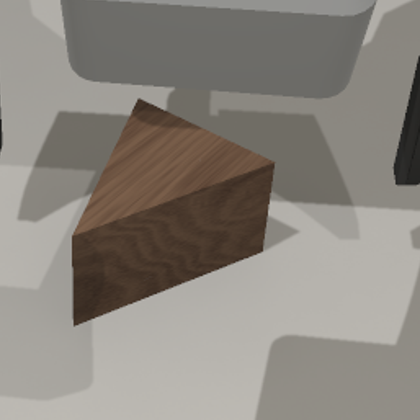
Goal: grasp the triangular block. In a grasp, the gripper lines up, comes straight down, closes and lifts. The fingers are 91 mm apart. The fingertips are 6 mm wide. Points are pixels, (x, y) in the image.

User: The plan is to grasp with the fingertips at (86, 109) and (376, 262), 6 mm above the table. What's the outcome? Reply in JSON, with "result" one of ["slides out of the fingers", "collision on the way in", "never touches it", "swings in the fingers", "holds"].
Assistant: {"result": "never touches it"}
